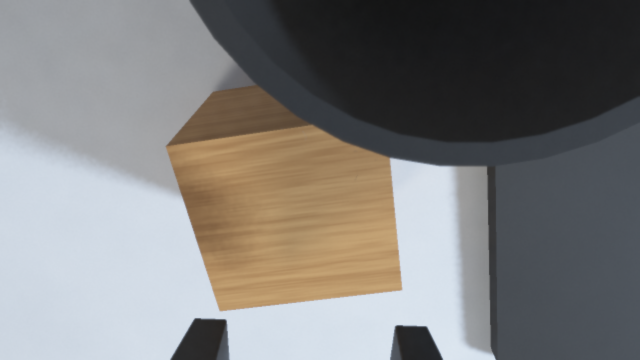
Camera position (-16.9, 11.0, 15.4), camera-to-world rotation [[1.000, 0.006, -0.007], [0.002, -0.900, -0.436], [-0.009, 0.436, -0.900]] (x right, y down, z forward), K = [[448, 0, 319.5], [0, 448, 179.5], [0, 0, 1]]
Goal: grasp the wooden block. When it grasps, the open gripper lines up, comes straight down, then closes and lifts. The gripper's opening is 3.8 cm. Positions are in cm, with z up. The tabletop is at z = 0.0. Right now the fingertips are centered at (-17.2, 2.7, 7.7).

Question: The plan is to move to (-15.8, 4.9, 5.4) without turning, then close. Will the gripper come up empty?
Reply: Yes

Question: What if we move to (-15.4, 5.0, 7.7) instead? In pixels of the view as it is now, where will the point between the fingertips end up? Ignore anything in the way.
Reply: (393, 277)

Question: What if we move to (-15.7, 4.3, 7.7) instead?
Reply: (380, 302)

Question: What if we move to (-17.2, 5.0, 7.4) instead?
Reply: (309, 267)
